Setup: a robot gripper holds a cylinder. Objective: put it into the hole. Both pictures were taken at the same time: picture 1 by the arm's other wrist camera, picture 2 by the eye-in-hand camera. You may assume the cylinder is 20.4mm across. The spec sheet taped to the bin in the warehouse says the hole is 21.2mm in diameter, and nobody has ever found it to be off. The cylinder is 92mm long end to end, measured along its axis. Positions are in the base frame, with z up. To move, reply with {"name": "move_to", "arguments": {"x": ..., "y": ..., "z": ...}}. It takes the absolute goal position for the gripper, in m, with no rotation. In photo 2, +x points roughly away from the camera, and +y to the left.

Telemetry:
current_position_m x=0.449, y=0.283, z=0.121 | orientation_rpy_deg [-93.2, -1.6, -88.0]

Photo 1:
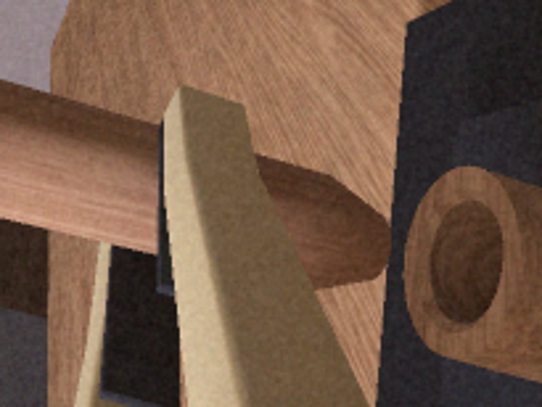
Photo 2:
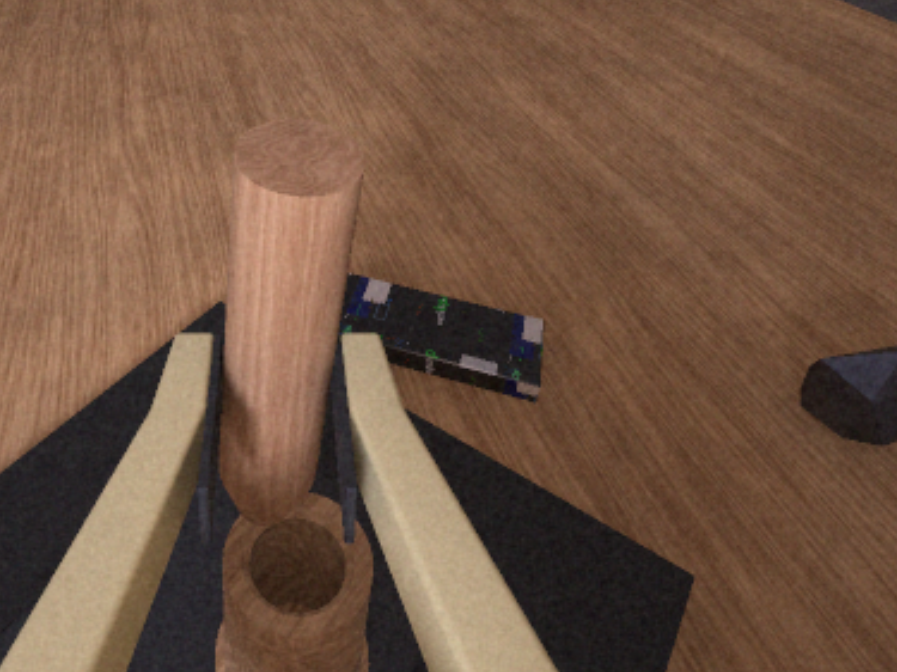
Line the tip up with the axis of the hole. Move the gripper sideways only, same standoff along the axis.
{"name": "move_to", "arguments": {"x": 0.444, "y": 0.275, "z": 0.121}}
